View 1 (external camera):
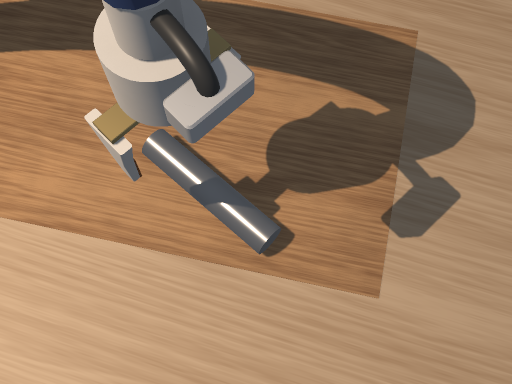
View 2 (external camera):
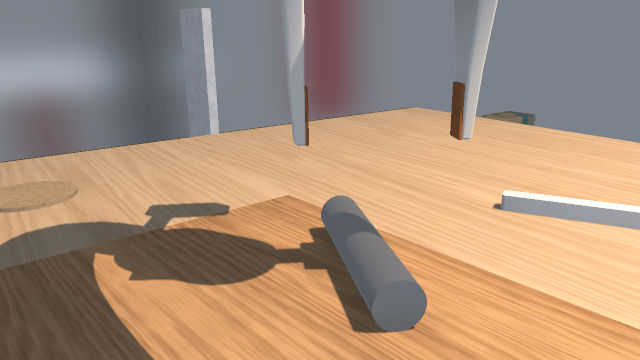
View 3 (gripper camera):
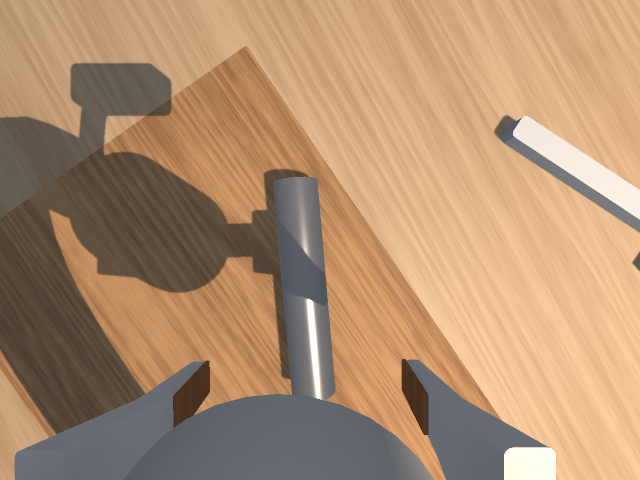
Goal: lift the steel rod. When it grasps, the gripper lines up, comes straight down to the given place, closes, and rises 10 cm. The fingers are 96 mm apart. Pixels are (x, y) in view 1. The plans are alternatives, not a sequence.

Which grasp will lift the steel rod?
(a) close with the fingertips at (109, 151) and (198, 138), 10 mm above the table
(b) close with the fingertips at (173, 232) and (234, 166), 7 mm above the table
(b)
